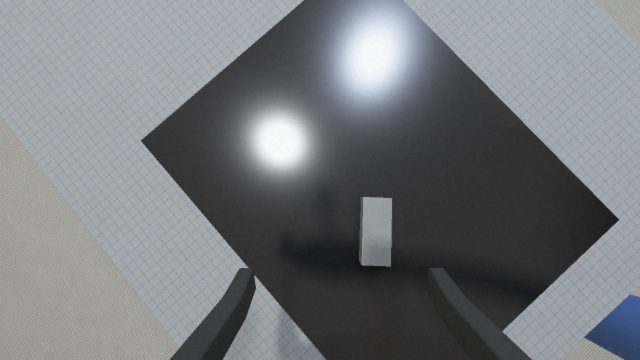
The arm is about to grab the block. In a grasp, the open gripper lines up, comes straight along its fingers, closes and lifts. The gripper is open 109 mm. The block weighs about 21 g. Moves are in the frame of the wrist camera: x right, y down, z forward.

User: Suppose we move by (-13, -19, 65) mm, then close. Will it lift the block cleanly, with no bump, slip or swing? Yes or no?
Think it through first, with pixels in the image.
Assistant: Open fingertips: (260, 228) and (380, 227)
Their height above the table: 10 mm
Way in: a finger hits the block at (390, 241).
Answer: No
